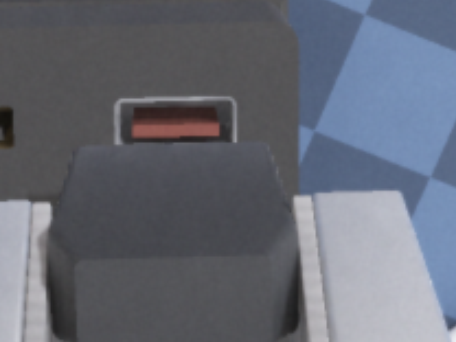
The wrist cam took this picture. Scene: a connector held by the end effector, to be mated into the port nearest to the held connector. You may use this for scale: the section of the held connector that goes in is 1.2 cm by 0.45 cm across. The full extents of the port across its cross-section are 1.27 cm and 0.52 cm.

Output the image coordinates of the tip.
(171, 164)
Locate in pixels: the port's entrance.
(175, 123)
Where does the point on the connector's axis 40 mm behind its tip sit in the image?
(173, 269)
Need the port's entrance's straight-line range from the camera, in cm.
17.3 cm
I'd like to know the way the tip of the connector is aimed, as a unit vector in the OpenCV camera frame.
[0.04, -0.19, 0.98]
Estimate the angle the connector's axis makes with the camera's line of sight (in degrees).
12°
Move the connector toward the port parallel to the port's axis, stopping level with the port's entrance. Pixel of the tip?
(170, 141)
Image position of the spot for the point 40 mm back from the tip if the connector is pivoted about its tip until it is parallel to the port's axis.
(174, 272)
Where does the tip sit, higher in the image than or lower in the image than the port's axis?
Lower
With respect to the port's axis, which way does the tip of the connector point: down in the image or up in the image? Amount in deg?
0°
